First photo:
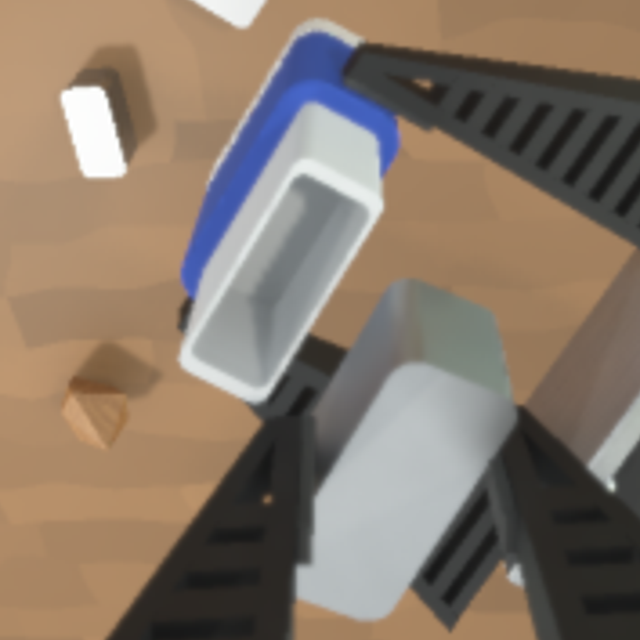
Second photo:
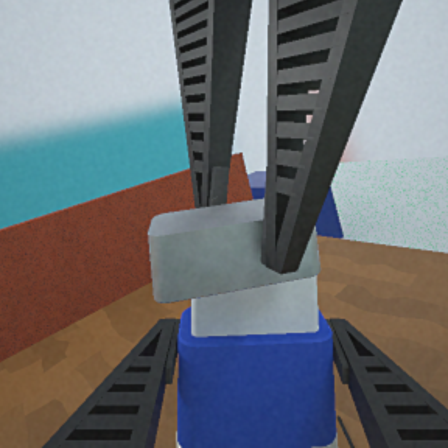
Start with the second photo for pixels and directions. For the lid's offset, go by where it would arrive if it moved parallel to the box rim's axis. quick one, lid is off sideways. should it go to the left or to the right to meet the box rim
to the right
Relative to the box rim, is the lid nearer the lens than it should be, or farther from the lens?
Nearer
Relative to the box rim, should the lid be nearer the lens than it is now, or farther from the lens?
Farther
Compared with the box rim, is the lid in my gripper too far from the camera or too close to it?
It's too close to the camera.
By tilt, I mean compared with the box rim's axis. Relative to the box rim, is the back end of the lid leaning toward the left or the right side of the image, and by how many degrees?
Toward the left side, 6 degrees
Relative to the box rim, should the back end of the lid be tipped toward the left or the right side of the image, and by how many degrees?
Toward the right side, 6 degrees
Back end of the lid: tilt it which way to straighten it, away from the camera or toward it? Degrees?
Away from the camera, 3°
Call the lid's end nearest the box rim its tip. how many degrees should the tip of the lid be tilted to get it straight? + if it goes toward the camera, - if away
+3°
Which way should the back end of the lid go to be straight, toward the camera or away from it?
Away from the camera, by 3°.
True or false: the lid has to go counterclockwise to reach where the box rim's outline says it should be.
False.
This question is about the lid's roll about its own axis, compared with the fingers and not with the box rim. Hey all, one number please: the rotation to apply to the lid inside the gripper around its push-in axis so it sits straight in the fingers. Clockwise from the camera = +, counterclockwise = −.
-27°
